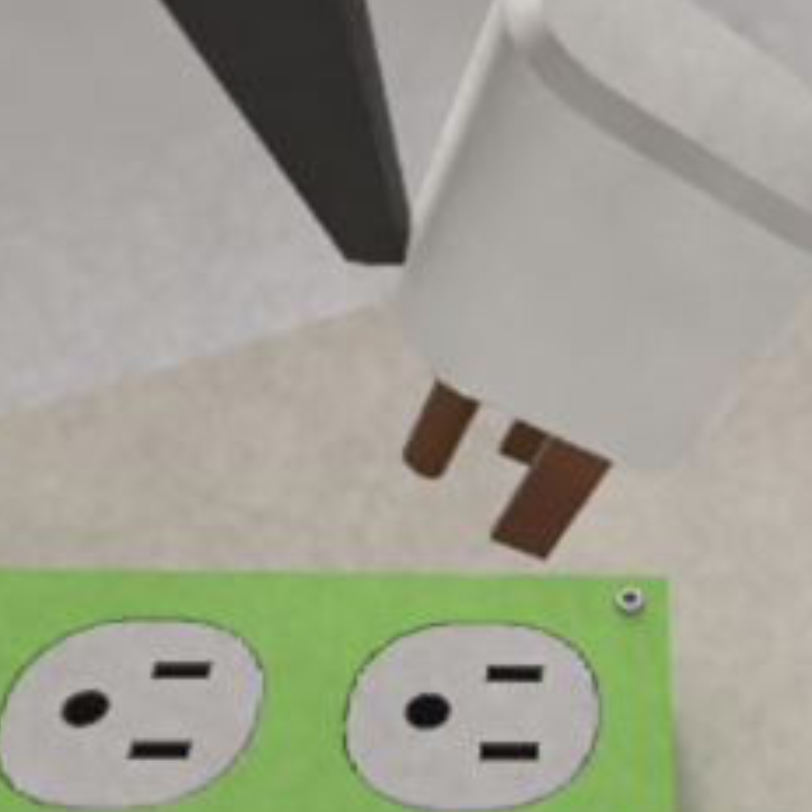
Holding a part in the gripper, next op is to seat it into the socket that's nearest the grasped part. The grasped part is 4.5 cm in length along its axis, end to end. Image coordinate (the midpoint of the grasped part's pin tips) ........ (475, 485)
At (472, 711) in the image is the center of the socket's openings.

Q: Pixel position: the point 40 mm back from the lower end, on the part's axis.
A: (670, 140)
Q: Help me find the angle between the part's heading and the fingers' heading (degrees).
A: 31°
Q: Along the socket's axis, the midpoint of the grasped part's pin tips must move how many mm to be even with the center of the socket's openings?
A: 33 mm
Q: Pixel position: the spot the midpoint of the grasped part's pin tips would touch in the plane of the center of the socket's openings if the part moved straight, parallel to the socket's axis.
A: (505, 681)
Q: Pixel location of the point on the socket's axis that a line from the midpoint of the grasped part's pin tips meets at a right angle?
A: (434, 519)
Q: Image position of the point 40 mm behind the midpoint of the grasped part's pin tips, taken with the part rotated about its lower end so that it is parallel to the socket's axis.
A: (411, 54)
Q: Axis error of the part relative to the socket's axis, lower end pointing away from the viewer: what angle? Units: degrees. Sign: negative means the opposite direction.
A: +8
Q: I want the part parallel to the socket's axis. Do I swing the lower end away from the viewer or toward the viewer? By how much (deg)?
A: Toward, 8°
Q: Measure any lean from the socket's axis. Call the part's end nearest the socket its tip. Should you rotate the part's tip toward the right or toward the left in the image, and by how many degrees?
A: Toward the right, 28°
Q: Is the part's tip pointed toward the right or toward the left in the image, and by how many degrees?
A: Toward the left, 28°
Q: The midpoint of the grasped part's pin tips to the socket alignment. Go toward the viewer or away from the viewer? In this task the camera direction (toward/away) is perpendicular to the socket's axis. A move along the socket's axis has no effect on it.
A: Toward
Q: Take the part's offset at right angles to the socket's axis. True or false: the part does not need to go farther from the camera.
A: True
